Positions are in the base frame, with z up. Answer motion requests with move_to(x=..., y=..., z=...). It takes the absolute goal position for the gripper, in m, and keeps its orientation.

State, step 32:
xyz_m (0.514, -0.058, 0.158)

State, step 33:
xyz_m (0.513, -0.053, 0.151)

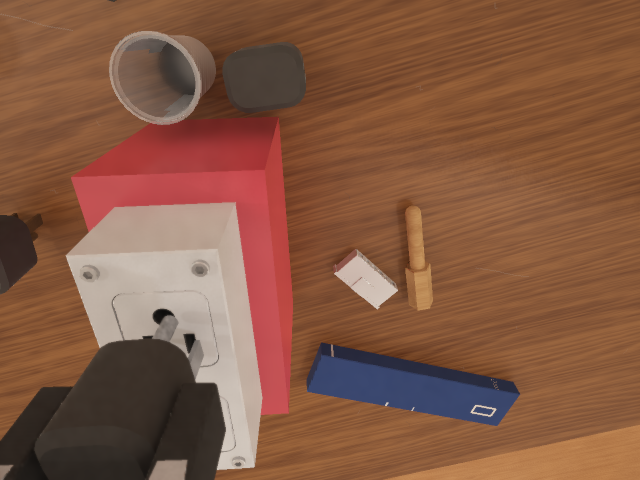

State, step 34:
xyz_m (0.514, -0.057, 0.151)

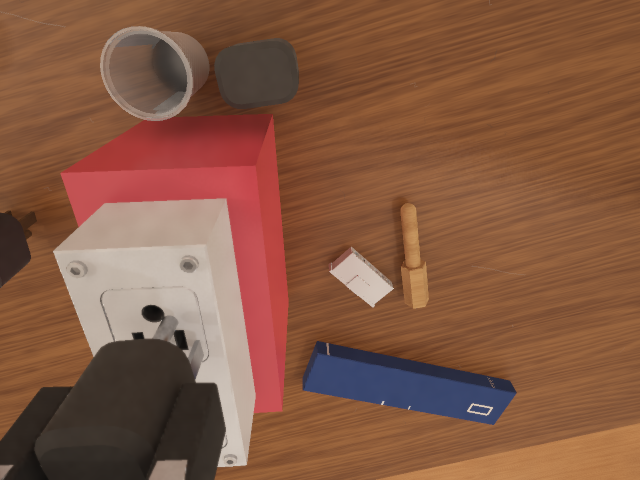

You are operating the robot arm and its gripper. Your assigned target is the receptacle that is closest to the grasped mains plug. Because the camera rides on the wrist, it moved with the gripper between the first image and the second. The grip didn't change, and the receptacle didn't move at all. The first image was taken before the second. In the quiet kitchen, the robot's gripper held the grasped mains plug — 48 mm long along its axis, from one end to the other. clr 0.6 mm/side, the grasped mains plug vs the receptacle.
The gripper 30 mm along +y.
move_to(x=0.514, y=-0.027, z=0.151)
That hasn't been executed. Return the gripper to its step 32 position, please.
move_to(x=0.514, y=-0.058, z=0.158)
